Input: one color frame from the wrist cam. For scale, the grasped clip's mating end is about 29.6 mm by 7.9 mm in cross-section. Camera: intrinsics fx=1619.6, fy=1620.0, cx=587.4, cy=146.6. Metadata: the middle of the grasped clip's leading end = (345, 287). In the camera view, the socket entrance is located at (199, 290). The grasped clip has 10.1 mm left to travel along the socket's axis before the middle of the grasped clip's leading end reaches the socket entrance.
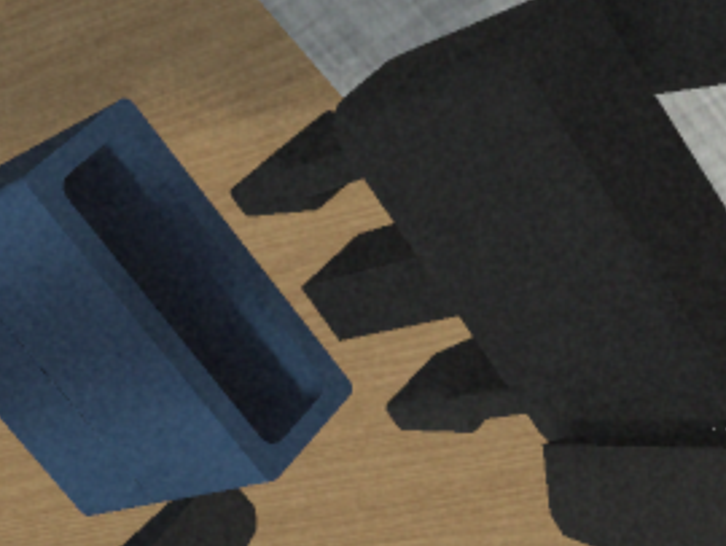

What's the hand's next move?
Swing the grasped clip's back end 2 degrees toward the top of the picture and 3 degrees to the far side, pivoting on its leading end. Shift the grasped clip 4 mm toward the top of the picture and 8 mm to the near side. Then push it straight in.
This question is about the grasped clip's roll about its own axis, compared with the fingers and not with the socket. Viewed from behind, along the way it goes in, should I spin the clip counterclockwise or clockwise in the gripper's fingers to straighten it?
clockwise
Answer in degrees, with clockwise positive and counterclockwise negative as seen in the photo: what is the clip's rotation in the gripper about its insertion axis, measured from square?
-31°
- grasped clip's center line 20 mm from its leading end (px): (485, 252)
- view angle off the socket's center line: 32 degrees
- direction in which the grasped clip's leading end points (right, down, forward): [-0.66, 0.20, 0.72]
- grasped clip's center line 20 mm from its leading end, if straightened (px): (492, 240)
